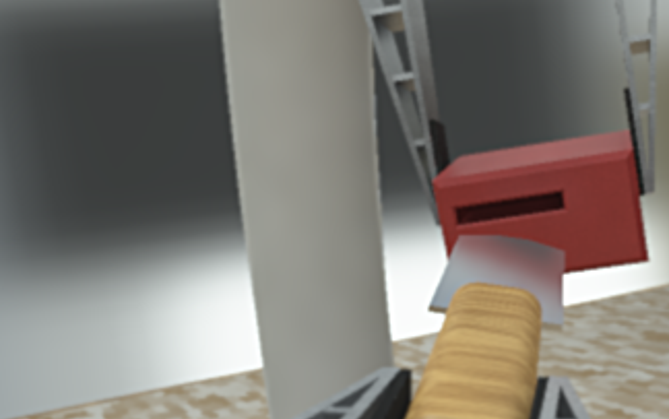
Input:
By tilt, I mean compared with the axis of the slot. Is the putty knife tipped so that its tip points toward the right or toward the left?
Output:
Its tip points toward the left.
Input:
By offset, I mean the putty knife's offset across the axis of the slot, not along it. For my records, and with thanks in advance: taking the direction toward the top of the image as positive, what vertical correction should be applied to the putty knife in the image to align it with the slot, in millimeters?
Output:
+4 mm
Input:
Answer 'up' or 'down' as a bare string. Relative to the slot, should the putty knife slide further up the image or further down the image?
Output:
up
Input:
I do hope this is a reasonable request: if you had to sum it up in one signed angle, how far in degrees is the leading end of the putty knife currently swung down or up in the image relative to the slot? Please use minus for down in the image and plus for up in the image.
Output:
+2°
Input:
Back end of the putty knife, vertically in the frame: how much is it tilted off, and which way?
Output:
2°, down
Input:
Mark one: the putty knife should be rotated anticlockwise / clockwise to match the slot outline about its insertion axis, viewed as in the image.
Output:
anticlockwise
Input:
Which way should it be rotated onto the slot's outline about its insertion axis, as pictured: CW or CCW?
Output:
CCW
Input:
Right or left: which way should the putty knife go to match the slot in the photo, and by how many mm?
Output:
Left, 3 mm
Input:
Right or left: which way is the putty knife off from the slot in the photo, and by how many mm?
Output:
Right, 3 mm
